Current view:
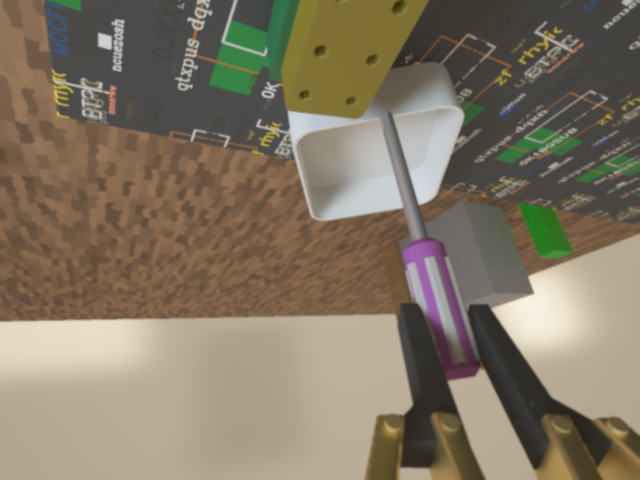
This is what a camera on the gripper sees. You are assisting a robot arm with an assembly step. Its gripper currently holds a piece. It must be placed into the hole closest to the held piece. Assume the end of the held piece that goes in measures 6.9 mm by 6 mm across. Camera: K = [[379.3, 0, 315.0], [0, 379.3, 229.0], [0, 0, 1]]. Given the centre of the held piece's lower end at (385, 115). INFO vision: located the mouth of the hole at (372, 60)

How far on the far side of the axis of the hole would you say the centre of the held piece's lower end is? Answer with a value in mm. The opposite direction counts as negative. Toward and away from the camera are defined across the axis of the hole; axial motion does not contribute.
+0.5
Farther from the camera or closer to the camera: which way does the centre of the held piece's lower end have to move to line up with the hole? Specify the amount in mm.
0.5 mm closer
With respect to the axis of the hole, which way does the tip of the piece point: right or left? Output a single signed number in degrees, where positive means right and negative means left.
-0.4
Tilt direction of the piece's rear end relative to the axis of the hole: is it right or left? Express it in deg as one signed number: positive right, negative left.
+0.4
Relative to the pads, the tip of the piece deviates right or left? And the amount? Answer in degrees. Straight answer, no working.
8.5° left
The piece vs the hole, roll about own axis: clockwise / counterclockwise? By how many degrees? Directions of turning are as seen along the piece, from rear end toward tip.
16.6° counterclockwise
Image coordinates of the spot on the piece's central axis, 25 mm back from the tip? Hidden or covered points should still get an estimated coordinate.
(396, 154)
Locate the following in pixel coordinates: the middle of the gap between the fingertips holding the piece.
(442, 315)
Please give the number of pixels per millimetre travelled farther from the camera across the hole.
1.4
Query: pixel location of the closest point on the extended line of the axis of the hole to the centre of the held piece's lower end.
(387, 113)
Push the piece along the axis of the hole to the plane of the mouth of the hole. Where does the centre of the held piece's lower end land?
(371, 62)
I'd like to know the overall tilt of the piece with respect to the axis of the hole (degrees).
0.5
